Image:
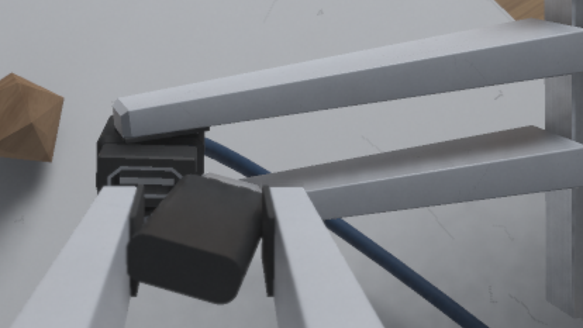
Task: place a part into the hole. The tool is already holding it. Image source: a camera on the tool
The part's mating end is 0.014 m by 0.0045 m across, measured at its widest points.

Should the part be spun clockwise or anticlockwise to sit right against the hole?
anticlockwise
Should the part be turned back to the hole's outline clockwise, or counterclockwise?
counterclockwise
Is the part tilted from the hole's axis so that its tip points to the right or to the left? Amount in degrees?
10.5° right
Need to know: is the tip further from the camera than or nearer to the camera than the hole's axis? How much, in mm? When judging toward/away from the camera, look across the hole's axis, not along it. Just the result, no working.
2.8 mm nearer
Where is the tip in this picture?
(230, 189)
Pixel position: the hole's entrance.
(146, 182)
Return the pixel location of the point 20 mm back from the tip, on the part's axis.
(212, 219)
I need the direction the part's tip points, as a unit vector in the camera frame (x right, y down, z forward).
[0.19, -0.20, 0.96]
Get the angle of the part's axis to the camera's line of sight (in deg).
18.4
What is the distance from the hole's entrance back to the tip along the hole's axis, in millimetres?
9.0
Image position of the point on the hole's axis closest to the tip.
(143, 195)
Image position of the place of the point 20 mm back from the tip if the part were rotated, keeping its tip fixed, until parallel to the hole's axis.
(232, 221)
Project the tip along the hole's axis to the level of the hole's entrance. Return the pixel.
(230, 176)
